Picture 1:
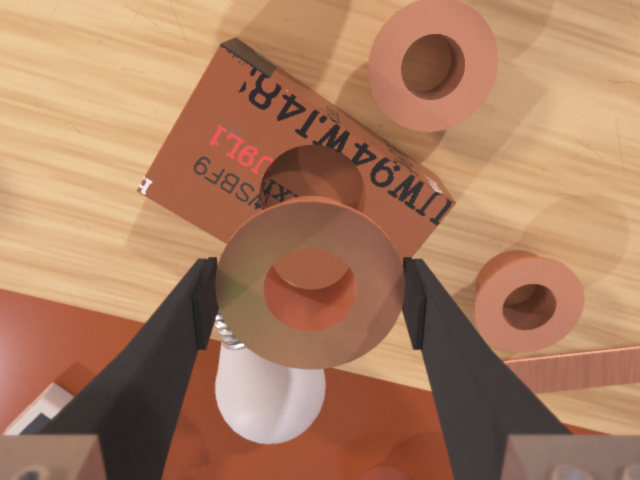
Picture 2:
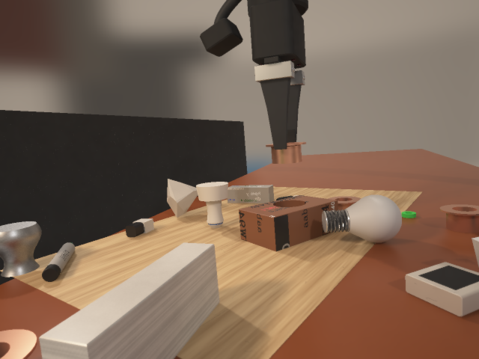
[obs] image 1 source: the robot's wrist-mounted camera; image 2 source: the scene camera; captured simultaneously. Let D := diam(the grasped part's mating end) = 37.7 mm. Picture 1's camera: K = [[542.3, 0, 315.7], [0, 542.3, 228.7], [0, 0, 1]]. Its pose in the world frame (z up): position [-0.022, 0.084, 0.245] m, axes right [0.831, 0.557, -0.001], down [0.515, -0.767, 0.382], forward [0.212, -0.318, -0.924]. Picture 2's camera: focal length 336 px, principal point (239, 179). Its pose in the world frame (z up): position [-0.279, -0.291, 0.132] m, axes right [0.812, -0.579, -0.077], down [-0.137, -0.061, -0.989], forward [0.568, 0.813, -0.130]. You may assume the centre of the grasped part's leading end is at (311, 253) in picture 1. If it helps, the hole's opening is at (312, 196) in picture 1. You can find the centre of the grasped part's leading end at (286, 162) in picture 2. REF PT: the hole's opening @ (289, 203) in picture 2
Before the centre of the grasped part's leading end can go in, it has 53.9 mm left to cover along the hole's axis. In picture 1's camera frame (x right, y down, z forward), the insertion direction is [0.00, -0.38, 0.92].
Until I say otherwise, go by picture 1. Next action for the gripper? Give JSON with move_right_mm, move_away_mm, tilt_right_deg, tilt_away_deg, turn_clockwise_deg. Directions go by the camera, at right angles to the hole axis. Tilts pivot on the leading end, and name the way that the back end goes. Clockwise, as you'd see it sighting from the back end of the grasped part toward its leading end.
{"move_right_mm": 0.0, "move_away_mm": 0.2, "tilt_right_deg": 0, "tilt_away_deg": 0, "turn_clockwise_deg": 0}
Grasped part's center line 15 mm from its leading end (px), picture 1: (310, 276)
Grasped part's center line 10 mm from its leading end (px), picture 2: (286, 154)
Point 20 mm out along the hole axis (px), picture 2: (288, 188)
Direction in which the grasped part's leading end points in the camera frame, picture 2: [0.08, 0.99, 0.13]
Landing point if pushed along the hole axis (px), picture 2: (289, 203)
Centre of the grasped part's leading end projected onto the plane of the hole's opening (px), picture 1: (312, 196)
